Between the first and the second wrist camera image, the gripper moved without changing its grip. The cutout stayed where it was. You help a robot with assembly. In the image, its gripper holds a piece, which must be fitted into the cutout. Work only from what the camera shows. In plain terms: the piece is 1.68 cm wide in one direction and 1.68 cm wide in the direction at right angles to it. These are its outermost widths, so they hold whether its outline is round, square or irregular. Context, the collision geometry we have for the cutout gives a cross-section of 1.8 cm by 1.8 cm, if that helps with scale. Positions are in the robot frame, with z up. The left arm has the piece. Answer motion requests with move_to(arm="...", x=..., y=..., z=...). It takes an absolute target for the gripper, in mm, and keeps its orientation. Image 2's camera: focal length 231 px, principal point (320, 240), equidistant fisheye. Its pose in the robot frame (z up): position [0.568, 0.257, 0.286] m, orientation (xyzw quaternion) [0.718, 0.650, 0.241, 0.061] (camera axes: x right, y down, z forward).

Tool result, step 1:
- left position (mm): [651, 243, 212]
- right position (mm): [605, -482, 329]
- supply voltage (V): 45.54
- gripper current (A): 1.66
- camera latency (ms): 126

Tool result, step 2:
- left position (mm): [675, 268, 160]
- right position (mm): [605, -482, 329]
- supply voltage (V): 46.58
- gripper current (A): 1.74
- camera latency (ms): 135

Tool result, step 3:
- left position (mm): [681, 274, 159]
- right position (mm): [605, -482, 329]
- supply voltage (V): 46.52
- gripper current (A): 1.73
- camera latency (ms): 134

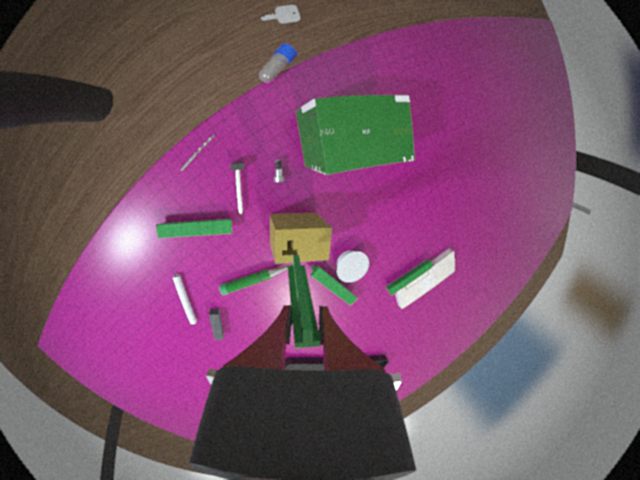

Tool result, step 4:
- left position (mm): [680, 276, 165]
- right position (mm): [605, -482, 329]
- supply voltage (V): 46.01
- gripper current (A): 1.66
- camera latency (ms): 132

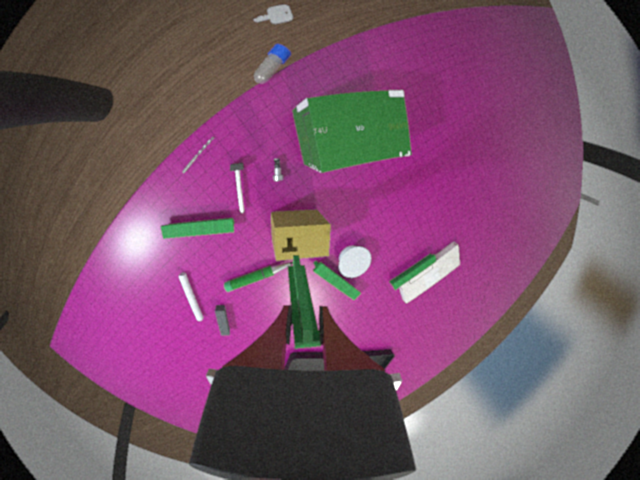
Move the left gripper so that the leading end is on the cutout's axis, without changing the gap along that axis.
move_to(arm="left", x=679, y=276, z=165)

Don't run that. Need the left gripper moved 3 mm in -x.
move_to(arm="left", x=677, y=276, z=165)
